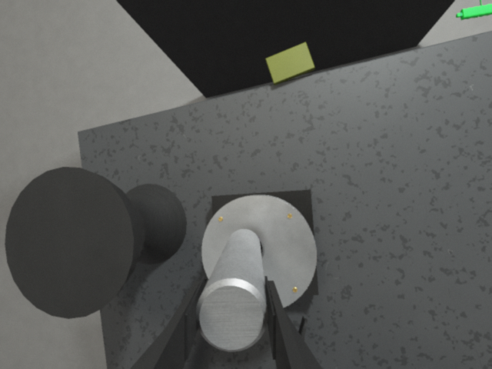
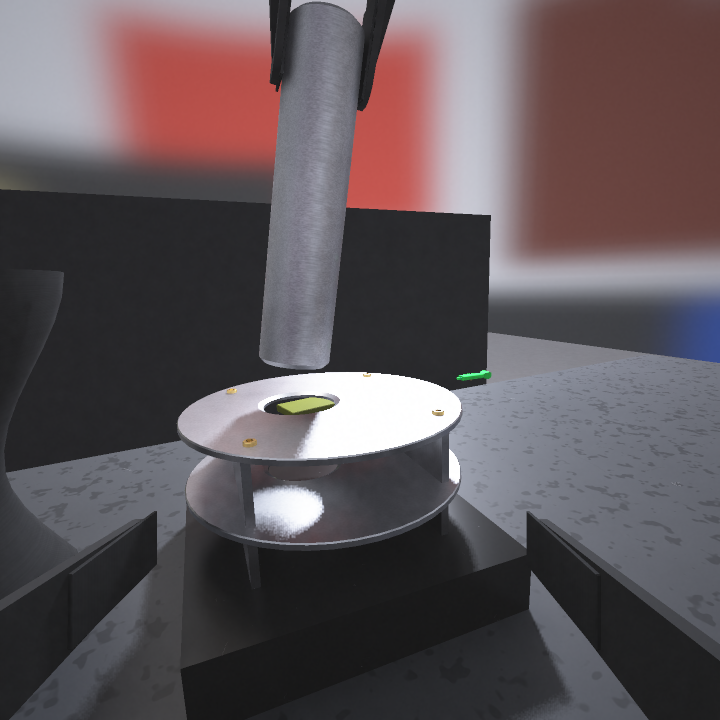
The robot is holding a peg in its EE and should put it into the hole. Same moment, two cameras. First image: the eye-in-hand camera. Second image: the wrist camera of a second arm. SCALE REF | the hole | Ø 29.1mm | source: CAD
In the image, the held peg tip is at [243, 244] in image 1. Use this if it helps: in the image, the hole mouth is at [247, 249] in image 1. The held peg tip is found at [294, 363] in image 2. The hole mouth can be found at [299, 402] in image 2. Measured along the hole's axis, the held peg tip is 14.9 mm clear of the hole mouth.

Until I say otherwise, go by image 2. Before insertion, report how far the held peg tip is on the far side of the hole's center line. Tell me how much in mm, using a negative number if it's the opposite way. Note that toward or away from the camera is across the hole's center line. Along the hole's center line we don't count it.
+6.9
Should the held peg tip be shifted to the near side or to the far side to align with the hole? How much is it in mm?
Near side, 6.9 mm
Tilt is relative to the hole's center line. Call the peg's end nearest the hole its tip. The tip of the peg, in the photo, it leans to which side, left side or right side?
left
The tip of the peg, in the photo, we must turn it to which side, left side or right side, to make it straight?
right
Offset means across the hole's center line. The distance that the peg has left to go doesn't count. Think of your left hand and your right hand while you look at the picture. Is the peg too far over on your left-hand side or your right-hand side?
It's too far over on the left-hand side.
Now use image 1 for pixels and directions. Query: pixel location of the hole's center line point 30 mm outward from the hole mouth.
[240, 256]
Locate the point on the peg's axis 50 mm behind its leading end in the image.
[241, 260]
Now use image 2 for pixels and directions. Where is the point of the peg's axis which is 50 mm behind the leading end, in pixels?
[305, 240]
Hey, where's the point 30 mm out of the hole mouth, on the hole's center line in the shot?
[295, 328]
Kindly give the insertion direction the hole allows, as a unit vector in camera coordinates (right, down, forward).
[0.03, 0.98, 0.19]
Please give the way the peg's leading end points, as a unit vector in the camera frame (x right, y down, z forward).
[-0.12, 0.98, 0.16]
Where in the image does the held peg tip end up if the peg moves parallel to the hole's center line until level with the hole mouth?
[296, 397]
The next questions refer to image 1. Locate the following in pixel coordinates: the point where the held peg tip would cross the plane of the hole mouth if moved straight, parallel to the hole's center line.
[246, 241]
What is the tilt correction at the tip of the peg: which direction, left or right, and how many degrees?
Right, 9°
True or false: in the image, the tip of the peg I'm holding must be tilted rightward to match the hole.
True
